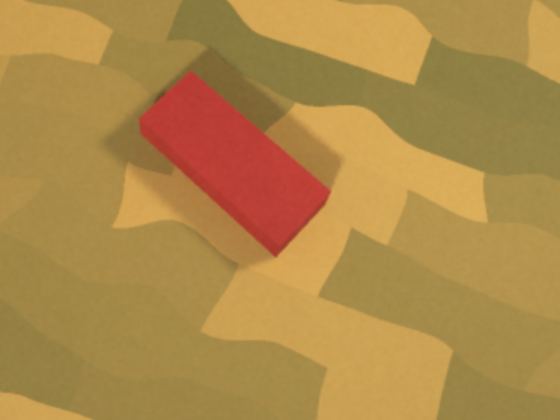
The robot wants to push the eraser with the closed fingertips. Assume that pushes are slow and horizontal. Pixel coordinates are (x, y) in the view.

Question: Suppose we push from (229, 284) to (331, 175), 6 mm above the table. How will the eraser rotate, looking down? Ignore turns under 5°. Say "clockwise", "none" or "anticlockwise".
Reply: anticlockwise
